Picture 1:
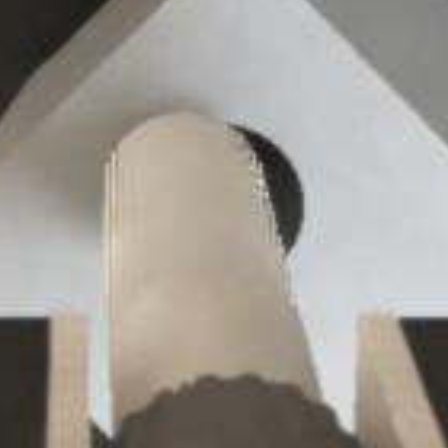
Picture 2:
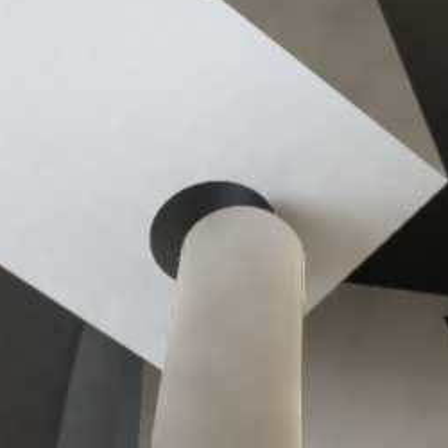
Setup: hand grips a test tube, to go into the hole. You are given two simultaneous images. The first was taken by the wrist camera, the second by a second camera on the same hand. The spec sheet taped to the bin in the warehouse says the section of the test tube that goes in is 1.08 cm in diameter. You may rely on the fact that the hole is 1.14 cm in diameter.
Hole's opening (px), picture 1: (219, 205)
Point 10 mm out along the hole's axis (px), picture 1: (206, 249)
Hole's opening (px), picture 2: (214, 235)
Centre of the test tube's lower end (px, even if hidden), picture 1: (182, 187)
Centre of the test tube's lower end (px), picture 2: (243, 252)

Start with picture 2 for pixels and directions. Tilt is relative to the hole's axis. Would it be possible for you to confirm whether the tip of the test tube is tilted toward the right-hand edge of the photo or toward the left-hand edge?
It is tilted toward the right-hand edge.

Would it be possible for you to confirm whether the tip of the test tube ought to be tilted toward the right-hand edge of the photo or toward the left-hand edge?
It ought to be tilted toward the left-hand edge.

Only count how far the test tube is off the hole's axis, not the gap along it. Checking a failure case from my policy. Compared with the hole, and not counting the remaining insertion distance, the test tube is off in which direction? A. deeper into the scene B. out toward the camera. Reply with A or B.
A

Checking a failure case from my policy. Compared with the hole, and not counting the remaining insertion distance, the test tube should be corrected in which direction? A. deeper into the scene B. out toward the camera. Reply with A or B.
B
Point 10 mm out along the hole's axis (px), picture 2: (223, 307)
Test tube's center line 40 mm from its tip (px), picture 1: (215, 400)
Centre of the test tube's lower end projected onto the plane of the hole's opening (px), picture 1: (184, 184)
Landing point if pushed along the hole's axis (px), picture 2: (242, 247)

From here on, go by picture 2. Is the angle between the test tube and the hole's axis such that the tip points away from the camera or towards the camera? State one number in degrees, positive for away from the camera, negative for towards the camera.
1
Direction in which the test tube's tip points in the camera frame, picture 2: [0.00, -0.39, 0.92]

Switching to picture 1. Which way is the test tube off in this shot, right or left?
It's off to the left.

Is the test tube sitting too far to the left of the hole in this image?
Yes
